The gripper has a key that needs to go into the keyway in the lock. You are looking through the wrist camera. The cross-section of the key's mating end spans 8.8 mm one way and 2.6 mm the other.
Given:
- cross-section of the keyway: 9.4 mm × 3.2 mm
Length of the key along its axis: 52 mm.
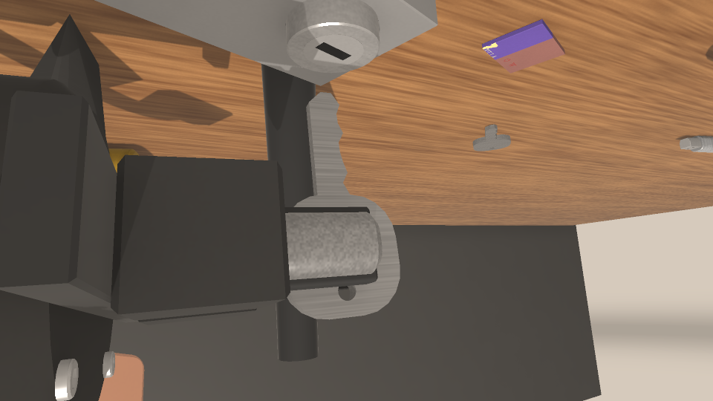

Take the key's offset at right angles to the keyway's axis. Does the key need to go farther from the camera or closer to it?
Closer to the camera, by 1 mm.
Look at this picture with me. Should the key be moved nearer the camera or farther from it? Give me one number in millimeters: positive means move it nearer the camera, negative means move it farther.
+1 mm
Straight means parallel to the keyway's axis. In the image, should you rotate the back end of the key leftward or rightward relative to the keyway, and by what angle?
Leftward, 3°
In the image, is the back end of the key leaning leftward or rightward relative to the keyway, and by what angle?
Rightward, 3°
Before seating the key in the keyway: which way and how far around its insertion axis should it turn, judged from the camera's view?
clockwise 24°
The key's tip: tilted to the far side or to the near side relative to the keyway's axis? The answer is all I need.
far side
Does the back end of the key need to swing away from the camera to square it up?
Yes
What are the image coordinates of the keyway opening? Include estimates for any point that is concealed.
(333, 51)
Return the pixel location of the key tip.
(324, 95)
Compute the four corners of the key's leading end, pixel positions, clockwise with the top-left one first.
(320, 91), (330, 93), (327, 98), (317, 97)
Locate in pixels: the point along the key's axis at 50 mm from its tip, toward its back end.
(345, 306)
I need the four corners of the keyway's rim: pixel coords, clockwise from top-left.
(314, 47), (323, 41), (351, 55), (342, 60)
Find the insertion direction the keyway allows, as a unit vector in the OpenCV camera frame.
[-0.06, -0.98, 0.17]
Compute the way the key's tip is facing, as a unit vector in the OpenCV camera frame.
[-0.11, -0.96, 0.27]
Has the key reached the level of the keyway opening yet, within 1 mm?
no
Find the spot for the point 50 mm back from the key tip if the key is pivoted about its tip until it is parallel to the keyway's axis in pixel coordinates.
(334, 306)
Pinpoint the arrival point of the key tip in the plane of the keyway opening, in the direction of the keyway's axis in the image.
(322, 54)
